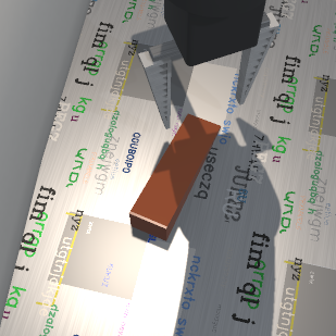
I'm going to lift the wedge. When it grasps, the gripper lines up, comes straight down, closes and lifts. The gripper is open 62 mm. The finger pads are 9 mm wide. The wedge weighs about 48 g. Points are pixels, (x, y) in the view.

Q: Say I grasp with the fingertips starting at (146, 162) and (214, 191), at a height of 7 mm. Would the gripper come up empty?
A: No
